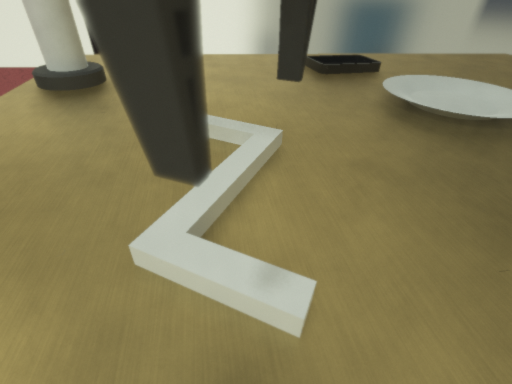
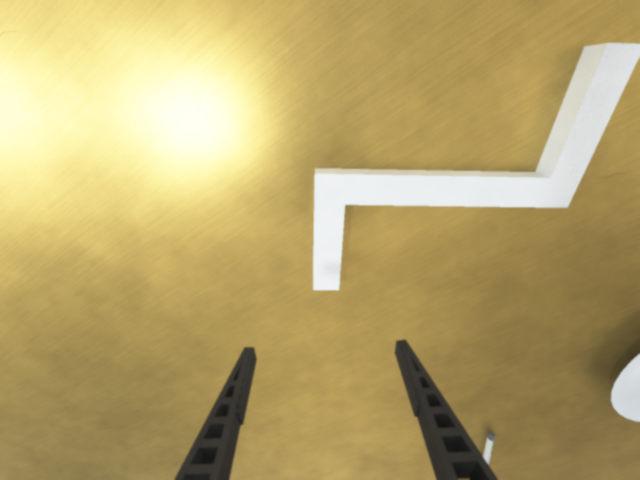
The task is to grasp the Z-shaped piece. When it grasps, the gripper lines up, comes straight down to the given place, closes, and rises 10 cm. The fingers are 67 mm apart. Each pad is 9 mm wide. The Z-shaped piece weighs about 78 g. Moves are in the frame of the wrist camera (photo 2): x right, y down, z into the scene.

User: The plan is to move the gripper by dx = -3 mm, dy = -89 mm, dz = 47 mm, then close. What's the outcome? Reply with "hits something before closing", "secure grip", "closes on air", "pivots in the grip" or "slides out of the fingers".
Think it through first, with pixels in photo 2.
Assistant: Open fingertips: (268, 186) and (371, 182)
Their height above the table: 8 mm
Way in: a finger hits the Z-shaped piece at (373, 191).
Answer: hits something before closing

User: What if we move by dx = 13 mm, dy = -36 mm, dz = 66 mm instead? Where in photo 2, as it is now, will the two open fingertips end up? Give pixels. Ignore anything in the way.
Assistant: (294, 265) and (388, 260)

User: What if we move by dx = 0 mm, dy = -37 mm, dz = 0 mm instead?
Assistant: (255, 275) and (395, 268)

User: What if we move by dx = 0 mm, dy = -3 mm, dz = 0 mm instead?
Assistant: (255, 346) and (395, 339)

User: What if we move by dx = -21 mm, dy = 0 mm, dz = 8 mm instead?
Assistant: (217, 346) and (348, 340)

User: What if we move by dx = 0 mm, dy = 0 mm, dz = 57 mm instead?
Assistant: (274, 319) and (372, 314)

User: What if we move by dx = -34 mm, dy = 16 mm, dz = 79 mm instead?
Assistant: (235, 331) and (322, 327)

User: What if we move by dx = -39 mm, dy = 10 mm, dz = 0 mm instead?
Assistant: (173, 373) and (313, 367)

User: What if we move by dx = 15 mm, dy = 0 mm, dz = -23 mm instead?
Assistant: (279, 377) and (448, 369)
